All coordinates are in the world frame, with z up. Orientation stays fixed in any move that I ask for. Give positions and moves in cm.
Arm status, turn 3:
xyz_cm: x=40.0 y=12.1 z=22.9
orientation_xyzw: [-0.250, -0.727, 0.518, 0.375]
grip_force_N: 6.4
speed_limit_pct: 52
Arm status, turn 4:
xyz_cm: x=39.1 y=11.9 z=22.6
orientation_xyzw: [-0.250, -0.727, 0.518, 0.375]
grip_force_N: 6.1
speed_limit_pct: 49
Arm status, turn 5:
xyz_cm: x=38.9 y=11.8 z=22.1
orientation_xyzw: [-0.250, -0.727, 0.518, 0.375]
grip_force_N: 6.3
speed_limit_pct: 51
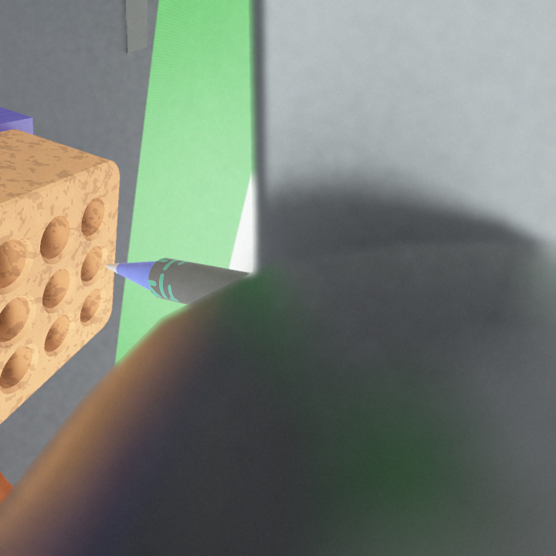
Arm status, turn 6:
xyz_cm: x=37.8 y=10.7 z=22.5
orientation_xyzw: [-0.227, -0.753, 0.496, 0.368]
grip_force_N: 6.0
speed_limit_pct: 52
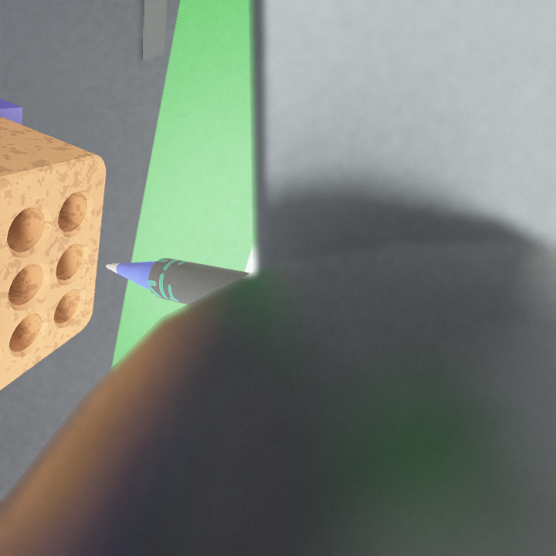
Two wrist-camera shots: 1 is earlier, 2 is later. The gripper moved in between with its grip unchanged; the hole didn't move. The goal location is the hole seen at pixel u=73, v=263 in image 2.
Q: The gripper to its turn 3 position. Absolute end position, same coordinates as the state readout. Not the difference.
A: x=40.0 y=12.1 z=22.9
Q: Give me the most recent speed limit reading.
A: 52%
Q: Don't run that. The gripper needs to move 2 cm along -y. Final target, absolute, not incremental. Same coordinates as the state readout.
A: x=37.8 y=8.7 z=22.5
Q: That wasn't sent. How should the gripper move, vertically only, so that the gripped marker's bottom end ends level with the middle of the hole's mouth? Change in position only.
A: x=0.0 y=0.0 z=-1.0
